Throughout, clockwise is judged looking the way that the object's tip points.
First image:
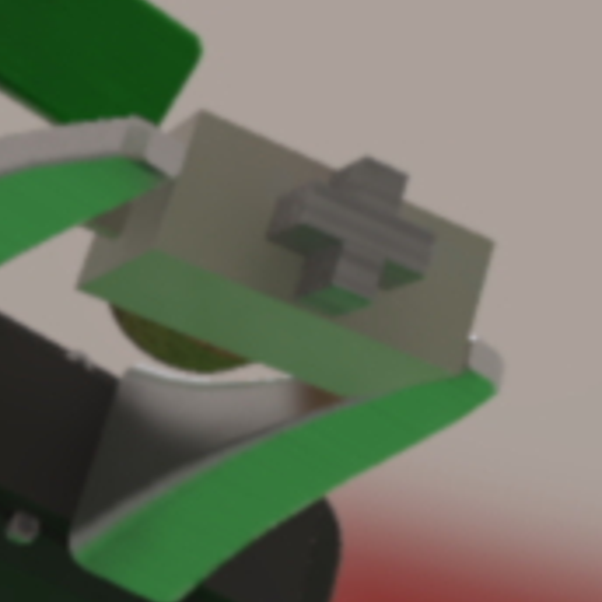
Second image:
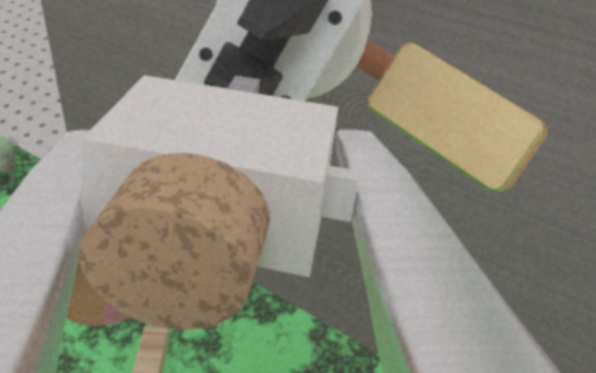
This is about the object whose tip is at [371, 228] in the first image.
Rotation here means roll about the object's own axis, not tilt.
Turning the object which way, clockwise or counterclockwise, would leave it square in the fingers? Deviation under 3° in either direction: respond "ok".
Counterclockwise

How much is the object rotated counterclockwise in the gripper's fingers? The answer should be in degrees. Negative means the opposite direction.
-4.5
